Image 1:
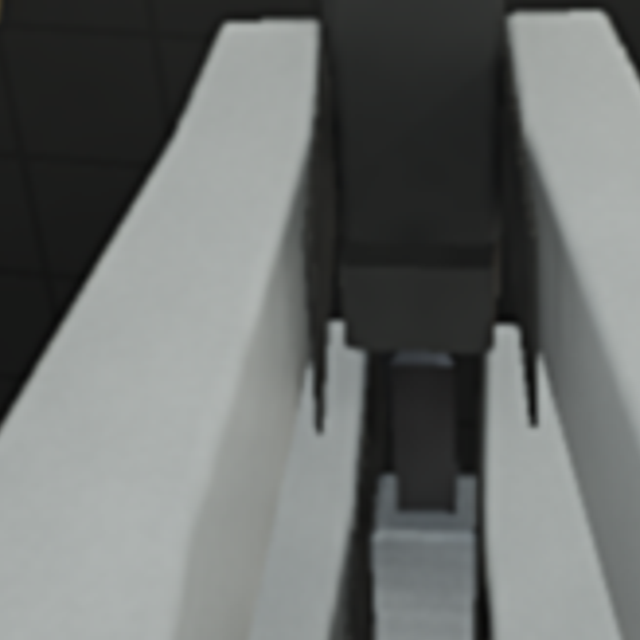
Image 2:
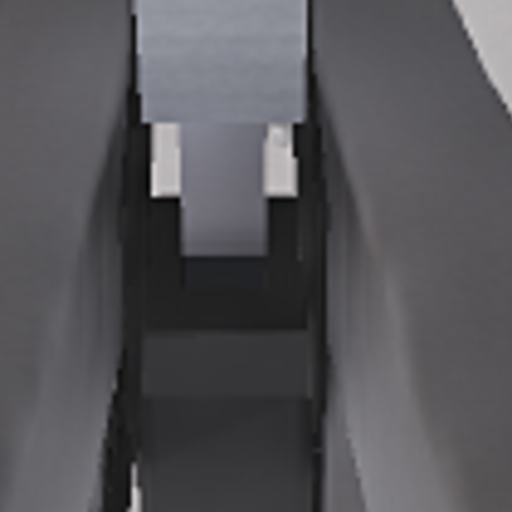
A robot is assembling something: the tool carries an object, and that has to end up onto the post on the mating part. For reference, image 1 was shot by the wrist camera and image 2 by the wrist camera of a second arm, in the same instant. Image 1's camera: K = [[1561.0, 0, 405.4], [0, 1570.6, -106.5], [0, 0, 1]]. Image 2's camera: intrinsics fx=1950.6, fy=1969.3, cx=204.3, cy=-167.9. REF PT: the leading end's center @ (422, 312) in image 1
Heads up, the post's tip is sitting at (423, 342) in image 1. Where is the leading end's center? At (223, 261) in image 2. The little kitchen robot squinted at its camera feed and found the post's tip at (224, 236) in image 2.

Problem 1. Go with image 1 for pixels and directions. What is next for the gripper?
It's lined up and straight, so guide it straight on.
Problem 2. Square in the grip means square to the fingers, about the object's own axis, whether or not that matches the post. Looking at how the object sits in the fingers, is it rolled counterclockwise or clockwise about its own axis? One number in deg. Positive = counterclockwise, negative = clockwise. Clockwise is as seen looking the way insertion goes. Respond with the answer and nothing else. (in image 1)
-5
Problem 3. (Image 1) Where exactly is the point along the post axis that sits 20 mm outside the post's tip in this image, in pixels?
(417, 158)
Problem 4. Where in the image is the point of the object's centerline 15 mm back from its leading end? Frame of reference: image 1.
(418, 173)
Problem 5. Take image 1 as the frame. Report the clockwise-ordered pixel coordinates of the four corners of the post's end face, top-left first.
(400, 333), (447, 334), (445, 352), (398, 351)
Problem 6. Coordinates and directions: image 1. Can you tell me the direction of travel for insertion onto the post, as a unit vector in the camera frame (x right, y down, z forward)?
[0.03, 0.92, 0.39]
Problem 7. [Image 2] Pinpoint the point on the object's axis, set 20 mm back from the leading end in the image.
(225, 393)
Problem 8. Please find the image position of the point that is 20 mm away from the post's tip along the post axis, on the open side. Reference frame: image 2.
(225, 373)
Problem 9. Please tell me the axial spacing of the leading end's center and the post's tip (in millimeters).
3.4
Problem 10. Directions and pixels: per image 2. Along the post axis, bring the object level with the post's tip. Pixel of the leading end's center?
(223, 235)
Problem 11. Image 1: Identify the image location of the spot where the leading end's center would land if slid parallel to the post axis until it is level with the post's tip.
(423, 342)
